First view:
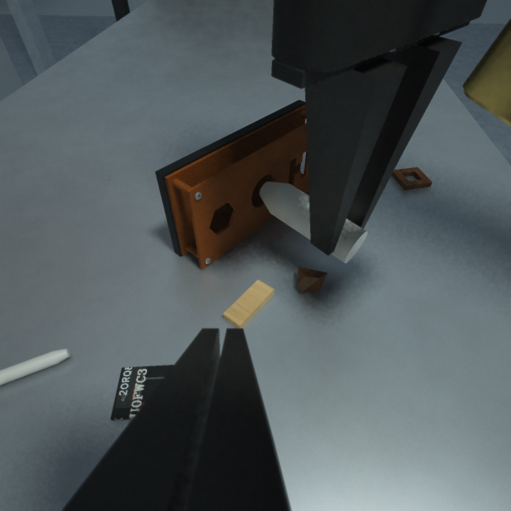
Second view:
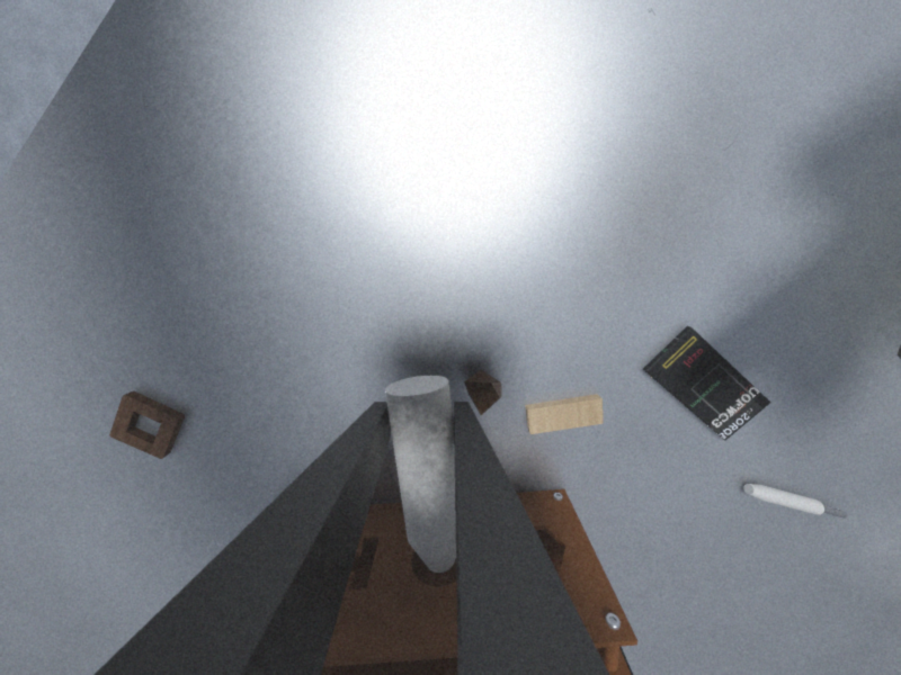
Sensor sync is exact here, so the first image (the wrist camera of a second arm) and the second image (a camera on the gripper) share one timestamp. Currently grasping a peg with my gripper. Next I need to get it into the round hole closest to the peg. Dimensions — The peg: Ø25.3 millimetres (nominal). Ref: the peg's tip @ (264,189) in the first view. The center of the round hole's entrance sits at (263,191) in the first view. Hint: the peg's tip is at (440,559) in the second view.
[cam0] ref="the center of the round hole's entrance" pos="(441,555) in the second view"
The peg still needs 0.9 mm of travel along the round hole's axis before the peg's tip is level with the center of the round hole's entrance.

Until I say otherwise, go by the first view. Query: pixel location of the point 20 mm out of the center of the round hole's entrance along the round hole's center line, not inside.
(284,202)

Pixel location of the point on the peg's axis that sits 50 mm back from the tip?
(319,223)

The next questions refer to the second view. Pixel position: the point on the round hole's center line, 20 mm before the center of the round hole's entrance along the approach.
(436,519)

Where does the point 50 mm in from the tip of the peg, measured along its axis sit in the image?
(426,454)

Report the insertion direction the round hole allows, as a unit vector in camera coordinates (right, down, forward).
[0.10, 0.96, 0.27]

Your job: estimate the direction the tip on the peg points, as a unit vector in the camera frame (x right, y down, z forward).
[0.11, 0.98, 0.15]

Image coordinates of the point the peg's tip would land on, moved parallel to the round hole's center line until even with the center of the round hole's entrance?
(440,561)

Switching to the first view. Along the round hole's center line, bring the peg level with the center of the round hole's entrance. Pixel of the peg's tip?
(263,188)

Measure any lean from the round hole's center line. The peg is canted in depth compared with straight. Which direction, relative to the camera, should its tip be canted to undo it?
Away from the camera

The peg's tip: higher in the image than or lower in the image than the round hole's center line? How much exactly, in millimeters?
higher, 2 mm

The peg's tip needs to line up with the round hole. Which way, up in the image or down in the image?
down

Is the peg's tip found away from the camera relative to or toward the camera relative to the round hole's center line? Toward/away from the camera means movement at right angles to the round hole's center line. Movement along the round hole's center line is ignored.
toward

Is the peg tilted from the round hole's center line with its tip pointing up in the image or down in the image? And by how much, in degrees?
up, 4°

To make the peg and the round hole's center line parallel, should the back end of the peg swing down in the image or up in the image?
up
